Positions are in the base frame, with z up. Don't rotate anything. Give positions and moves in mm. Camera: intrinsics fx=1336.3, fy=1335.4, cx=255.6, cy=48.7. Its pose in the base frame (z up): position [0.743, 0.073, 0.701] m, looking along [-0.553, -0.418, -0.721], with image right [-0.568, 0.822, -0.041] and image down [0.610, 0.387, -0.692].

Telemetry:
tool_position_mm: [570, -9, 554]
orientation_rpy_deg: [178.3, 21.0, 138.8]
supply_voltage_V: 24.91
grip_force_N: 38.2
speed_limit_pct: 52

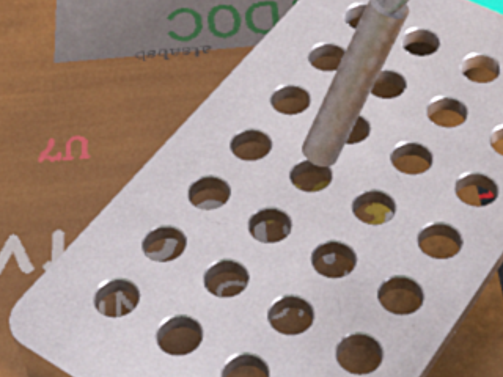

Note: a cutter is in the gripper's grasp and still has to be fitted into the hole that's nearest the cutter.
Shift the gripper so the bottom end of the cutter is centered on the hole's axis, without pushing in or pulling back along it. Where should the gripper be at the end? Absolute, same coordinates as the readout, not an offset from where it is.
[570, -5, 554]
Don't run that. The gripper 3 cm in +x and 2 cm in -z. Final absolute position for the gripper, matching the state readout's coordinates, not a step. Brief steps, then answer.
Now at [570, -9, 554]
Move by [30, 0, -20]
x: 570 + 30 = 600
y: -9 + 0 = -9
z: 554 - 20 = 534
=> [600, -9, 534]
